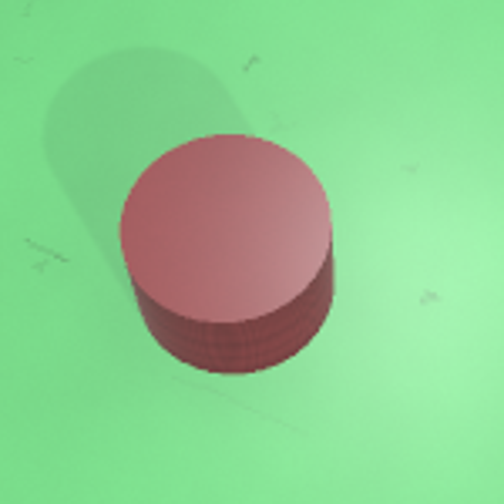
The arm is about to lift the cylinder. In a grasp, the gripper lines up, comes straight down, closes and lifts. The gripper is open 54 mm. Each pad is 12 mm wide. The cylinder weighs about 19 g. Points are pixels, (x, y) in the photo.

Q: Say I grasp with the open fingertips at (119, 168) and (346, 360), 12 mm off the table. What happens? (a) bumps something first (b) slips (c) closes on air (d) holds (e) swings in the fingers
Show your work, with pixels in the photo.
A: Way in: clear.
The fingers overlap it by 10 mm from their tips.
Width at the pads: 34 mm
Once gripped, the pads press on it head-on.
Weight: about 19 g
Center of mass: (230, 255), 1 mm horizontally from the middle of where it's gripped
The pads can hold that.
Answer: d
